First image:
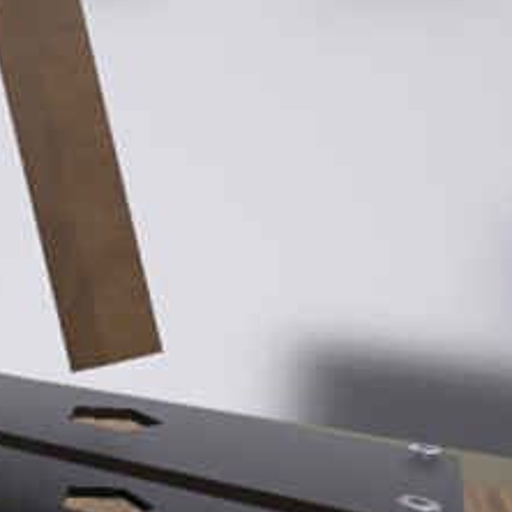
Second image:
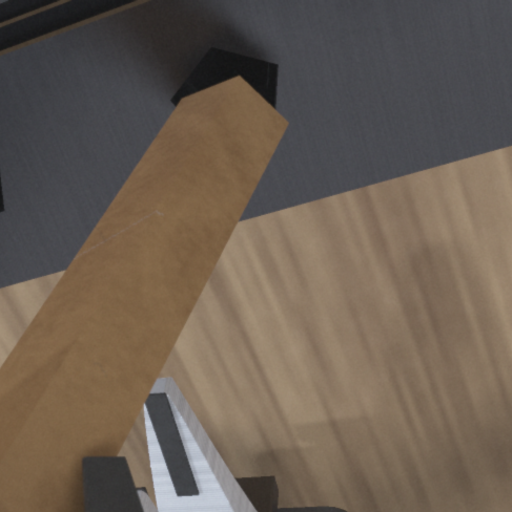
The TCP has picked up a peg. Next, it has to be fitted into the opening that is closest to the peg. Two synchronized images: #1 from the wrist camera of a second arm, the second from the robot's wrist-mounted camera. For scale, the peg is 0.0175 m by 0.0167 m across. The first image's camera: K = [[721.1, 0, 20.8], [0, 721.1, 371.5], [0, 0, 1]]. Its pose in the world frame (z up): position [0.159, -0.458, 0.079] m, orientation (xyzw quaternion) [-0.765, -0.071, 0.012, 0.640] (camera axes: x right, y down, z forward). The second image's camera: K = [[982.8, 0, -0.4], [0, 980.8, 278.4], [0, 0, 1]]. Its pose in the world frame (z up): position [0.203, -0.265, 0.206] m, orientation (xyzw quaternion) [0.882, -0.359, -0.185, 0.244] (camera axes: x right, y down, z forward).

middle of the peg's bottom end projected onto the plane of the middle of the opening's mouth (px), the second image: [229, 98]
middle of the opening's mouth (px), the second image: [228, 98]
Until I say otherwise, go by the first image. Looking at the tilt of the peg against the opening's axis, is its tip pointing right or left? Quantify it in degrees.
right, 19°
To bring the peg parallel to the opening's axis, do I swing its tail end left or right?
right
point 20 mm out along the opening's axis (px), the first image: [123, 311]
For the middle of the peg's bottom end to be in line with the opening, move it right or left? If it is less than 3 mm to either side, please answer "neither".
neither
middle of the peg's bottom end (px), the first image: [119, 362]
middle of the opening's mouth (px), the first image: [113, 417]
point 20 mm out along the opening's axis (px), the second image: [233, 151]
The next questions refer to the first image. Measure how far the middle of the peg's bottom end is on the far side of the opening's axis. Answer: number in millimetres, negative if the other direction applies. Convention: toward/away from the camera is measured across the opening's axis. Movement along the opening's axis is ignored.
-0.2
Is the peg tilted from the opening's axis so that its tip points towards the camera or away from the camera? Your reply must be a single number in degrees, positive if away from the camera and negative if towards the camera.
-8
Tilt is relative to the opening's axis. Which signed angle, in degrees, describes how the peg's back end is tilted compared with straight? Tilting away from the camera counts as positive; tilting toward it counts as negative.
+8°
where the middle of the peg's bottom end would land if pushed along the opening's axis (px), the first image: [113, 417]
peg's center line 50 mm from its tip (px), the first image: [57, 99]
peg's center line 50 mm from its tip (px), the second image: [115, 324]
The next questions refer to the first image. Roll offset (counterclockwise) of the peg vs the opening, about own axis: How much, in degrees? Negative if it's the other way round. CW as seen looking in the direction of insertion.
-24
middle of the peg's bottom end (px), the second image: [232, 125]
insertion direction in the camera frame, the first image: [-0.07, 0.98, 0.18]
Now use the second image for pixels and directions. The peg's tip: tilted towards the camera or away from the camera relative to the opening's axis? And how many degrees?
towards, 4°
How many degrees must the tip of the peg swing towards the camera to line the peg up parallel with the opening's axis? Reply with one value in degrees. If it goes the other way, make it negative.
-4
